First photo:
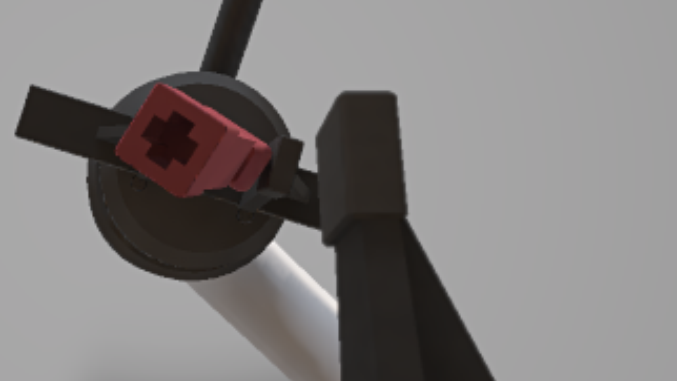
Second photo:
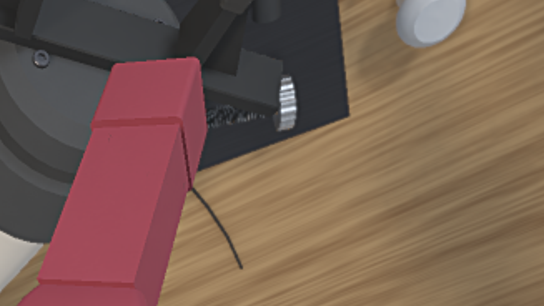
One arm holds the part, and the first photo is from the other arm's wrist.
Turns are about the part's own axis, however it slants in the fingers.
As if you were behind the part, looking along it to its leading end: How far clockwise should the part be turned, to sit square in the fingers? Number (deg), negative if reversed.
15.5

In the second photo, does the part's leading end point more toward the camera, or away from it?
Away

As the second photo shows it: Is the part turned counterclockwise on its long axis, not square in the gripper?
Yes

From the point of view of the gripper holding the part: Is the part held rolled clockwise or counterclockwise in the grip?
Counterclockwise
